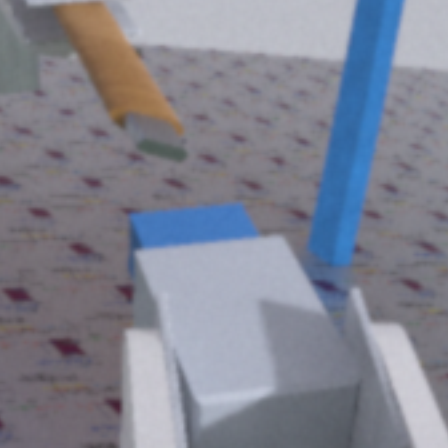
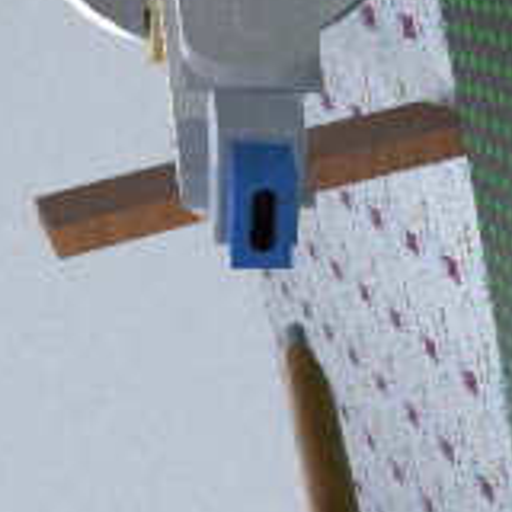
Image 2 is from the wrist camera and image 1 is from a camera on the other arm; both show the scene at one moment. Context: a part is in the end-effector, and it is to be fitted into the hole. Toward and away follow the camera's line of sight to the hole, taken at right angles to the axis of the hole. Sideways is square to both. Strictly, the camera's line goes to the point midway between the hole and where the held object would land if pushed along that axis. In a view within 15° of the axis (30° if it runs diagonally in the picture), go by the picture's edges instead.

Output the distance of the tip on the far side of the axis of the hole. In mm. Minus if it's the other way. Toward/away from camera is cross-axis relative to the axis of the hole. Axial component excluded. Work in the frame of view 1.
3.7
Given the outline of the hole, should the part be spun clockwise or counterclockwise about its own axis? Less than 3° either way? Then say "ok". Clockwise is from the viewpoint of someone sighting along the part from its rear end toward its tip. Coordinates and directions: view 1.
clockwise
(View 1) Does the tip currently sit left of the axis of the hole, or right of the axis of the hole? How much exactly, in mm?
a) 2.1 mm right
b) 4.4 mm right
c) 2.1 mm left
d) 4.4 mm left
a
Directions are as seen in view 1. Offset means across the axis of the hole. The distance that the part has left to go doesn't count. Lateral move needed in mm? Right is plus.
-2.1 mm
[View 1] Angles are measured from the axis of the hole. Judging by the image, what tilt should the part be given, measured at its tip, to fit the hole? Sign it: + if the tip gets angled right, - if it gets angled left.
-2°
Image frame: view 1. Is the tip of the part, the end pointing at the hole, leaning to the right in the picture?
Yes
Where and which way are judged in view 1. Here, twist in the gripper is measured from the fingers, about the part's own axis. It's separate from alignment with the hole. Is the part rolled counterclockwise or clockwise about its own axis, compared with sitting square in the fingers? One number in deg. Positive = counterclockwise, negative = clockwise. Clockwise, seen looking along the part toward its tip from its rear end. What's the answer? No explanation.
22
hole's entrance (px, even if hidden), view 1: (184, 236)
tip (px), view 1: (163, 150)
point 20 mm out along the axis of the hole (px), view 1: (143, 150)
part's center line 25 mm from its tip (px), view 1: (116, 70)
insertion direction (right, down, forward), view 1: [0.20, 0.56, -0.80]
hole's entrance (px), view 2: (263, 221)
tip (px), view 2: (302, 351)
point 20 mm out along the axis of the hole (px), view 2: (277, 302)
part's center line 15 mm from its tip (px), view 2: (318, 425)
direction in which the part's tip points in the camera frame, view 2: [-0.02, -0.56, 0.83]
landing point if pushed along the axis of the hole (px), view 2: (283, 248)
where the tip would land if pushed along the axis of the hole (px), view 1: (213, 252)
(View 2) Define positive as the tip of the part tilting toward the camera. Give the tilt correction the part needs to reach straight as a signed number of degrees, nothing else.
2
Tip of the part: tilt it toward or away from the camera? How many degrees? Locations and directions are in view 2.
Toward, 2°
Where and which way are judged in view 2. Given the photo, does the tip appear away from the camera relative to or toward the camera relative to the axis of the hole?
away
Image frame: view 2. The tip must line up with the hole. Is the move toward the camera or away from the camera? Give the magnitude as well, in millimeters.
3.9 mm toward
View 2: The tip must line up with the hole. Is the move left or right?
left
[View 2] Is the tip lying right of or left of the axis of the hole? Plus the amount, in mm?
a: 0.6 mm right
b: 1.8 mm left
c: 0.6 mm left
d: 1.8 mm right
d
